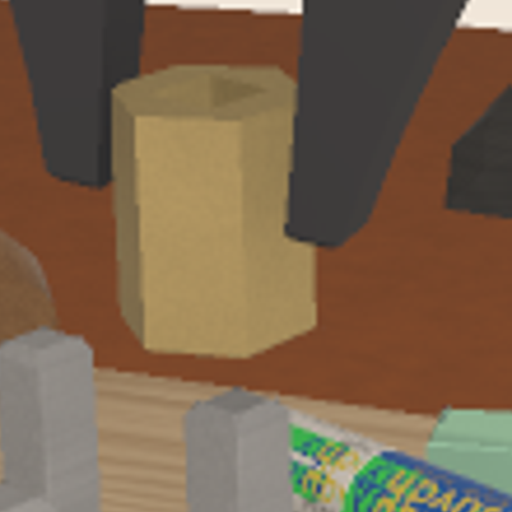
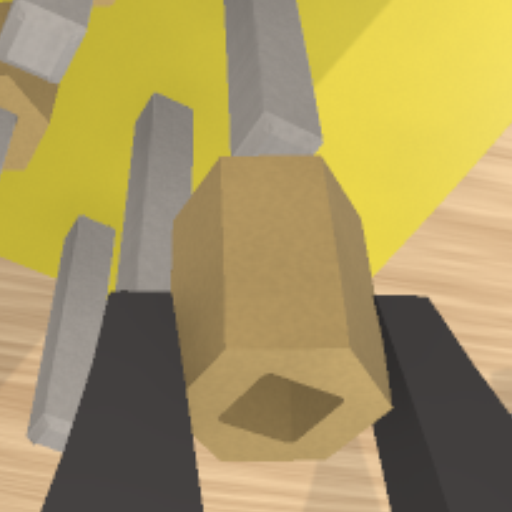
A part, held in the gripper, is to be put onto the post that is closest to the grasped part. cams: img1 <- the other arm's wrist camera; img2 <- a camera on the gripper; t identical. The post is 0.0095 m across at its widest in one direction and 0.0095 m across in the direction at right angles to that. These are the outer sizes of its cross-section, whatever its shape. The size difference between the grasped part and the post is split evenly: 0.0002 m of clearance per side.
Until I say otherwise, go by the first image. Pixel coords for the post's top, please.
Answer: [237, 400]

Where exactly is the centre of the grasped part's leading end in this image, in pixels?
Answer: [217, 321]

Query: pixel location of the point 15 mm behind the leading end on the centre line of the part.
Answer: [212, 202]

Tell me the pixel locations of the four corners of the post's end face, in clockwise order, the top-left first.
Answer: [190, 402], [235, 384], [282, 399], [238, 417]

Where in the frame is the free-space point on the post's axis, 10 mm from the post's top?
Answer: [234, 322]

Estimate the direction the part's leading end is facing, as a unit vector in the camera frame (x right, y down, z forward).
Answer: [0.08, 0.86, 0.50]

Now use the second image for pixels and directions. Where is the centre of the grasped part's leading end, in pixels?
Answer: [267, 218]

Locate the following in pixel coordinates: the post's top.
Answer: [277, 158]

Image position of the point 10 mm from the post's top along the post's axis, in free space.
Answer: [282, 207]

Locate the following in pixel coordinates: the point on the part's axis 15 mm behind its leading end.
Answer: [274, 311]

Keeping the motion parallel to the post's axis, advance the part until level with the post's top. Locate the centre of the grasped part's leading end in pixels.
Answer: [263, 166]

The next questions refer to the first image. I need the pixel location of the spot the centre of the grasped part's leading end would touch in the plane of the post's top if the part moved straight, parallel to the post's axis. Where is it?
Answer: [219, 403]

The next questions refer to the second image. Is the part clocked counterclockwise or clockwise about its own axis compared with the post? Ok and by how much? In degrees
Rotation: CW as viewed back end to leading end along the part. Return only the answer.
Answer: 0 degrees

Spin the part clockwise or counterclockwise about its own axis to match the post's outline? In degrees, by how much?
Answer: 0 degrees

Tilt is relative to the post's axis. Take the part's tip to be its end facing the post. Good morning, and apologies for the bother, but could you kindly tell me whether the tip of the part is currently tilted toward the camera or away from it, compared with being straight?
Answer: Toward

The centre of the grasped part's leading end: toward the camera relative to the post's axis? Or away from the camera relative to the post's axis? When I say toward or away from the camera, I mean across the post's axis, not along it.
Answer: away

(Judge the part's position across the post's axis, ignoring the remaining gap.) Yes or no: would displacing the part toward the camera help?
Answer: Yes
